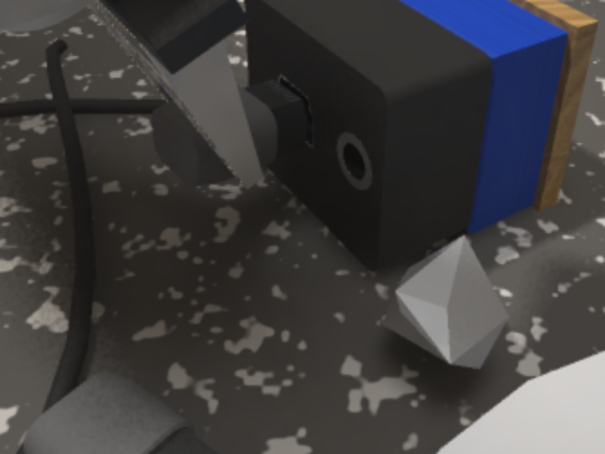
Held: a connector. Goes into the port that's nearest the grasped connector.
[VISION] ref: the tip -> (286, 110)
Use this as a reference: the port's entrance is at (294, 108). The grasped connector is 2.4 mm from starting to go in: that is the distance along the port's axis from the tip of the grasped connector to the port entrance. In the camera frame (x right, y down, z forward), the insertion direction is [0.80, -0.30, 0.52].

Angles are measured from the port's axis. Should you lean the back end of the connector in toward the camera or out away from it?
away
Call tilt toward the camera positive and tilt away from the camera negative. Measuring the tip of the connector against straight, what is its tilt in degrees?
-8°
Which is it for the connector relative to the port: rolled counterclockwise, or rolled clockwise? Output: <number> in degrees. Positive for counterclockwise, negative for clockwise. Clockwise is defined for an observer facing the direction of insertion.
0
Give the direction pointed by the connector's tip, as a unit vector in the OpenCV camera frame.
[0.72, -0.29, 0.63]
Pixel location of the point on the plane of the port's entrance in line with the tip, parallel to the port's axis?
(294, 108)
